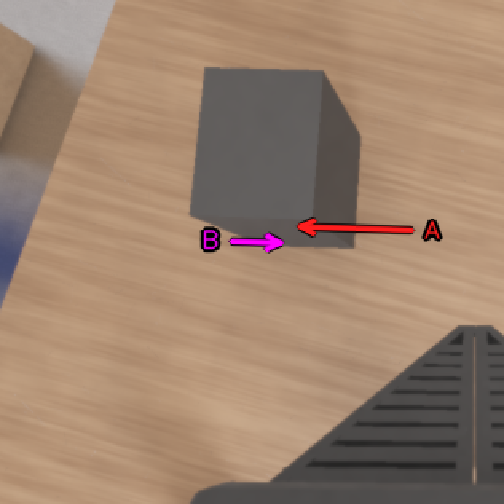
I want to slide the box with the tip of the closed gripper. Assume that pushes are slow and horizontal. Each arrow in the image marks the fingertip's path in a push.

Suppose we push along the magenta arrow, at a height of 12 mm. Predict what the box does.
It slides, and turns counterclockwise by about 20° (seen from above).
